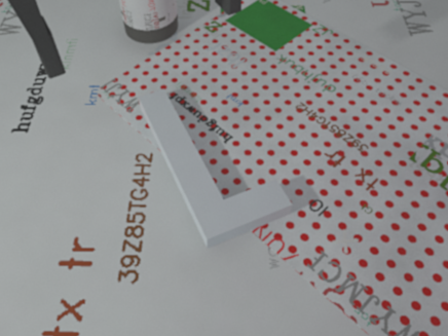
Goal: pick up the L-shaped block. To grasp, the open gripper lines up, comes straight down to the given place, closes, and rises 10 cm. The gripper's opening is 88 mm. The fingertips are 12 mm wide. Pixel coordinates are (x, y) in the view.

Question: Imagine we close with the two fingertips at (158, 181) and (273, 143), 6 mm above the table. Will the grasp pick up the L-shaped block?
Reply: Yes
